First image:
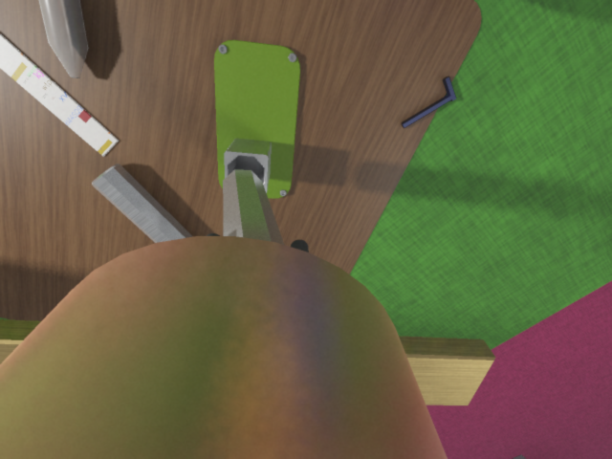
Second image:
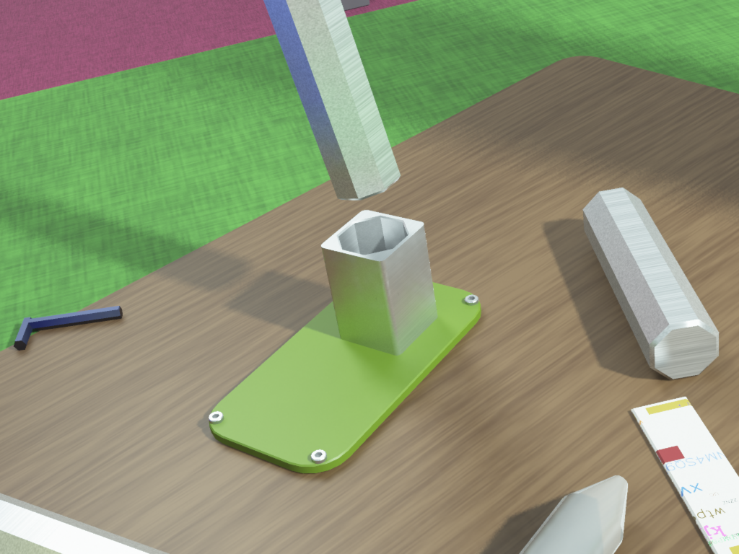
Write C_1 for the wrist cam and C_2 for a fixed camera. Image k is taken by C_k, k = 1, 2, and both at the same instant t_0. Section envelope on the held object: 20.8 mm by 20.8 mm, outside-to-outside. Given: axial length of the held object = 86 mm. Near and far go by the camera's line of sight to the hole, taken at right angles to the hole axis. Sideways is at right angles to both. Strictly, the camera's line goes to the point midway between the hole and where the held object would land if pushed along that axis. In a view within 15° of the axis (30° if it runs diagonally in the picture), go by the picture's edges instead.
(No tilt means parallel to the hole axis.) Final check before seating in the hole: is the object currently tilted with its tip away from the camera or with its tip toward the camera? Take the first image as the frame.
It is tilted with its tip 5° away from the camera.

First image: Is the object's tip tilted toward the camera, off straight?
No.

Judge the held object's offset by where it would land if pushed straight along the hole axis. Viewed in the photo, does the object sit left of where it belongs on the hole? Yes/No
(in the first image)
No

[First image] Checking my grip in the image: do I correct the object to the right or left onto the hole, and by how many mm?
Left, 1.0 mm

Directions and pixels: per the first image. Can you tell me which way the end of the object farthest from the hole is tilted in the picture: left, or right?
Right

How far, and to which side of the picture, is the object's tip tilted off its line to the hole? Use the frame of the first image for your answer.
9° to the left

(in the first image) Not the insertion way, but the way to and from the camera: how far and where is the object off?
2.3 mm too far from the camera

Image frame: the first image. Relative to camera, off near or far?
Far

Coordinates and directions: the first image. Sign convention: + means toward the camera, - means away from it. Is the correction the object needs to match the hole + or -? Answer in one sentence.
The correction is +.
